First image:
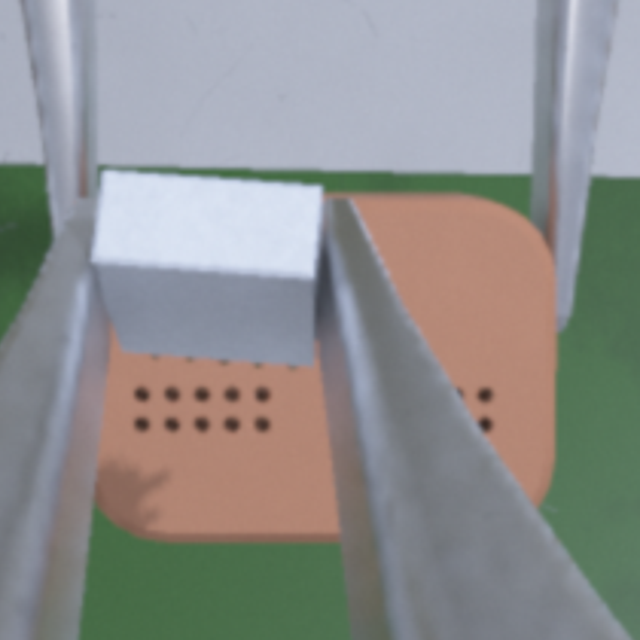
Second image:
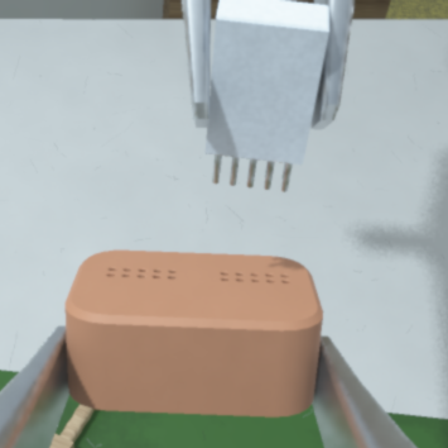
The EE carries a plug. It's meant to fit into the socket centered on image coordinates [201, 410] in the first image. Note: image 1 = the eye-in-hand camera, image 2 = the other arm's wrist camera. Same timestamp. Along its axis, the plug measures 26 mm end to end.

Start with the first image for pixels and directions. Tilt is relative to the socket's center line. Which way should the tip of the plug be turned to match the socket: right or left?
Left
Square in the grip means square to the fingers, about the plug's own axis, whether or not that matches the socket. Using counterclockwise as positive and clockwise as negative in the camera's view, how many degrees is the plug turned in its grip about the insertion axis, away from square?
-6°
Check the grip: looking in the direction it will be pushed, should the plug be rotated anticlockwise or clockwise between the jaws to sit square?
It should be rotated anticlockwise between the jaws.
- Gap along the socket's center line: 18.6 mm
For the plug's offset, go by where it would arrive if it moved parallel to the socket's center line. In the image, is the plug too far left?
No
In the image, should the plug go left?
Yes
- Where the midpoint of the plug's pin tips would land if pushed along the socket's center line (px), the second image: (242, 295)
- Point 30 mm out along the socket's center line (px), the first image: (187, 476)
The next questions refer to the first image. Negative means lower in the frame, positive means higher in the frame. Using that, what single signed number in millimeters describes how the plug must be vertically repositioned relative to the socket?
-7.9 mm
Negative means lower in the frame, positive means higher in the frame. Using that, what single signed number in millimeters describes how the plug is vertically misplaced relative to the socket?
+7.9 mm
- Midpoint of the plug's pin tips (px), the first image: (225, 343)
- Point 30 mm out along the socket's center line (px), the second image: (268, 92)
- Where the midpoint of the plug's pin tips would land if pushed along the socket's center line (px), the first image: (230, 317)
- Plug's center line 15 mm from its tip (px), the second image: (262, 90)
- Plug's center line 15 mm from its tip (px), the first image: (215, 279)
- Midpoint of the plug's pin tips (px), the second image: (250, 180)
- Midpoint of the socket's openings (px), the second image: (255, 277)
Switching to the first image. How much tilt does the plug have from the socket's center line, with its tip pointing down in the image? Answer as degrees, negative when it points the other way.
23
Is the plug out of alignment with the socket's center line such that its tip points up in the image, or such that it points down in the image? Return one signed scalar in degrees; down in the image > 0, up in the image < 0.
23
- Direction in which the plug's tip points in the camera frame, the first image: [0.02, 0.33, 0.94]
